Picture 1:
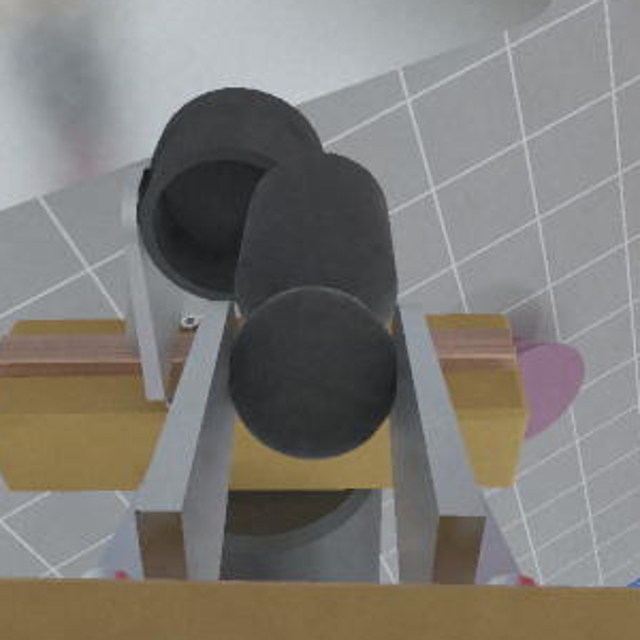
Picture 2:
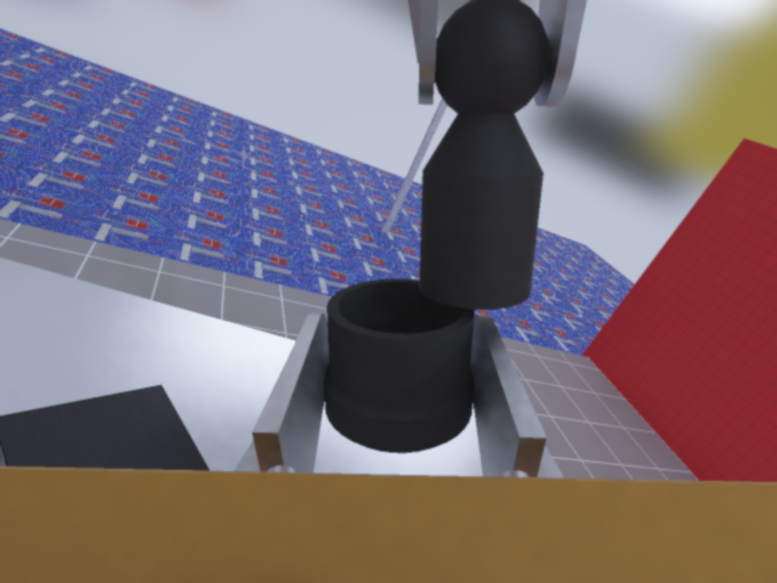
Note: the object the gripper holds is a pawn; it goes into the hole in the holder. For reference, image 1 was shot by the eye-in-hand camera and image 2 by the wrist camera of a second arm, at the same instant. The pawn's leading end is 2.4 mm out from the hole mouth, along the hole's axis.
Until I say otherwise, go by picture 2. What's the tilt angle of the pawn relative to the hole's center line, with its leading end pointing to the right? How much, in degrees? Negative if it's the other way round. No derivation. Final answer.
0.7

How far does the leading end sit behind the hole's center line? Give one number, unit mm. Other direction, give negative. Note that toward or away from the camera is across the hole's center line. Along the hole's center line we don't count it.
5.4

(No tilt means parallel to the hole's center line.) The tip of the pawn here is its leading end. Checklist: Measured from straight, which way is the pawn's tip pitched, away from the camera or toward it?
The tip is pitched 2.9° toward the camera.

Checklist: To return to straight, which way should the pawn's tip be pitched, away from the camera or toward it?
The tip should be pitched 2.9° away from the camera.
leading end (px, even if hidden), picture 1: (318, 216)
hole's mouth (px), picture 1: (229, 229)
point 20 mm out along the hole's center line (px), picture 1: (218, 285)
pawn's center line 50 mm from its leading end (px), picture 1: (313, 372)
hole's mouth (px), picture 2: (400, 304)
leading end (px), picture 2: (473, 290)
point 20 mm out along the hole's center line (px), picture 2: (402, 221)
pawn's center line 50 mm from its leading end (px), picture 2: (489, 61)
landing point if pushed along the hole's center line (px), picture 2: (472, 299)
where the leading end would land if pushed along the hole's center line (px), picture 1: (318, 210)

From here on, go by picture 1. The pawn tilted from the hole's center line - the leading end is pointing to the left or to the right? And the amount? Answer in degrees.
right, 0.9 deg

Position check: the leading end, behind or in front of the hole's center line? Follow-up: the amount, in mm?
in front, 6.4 mm
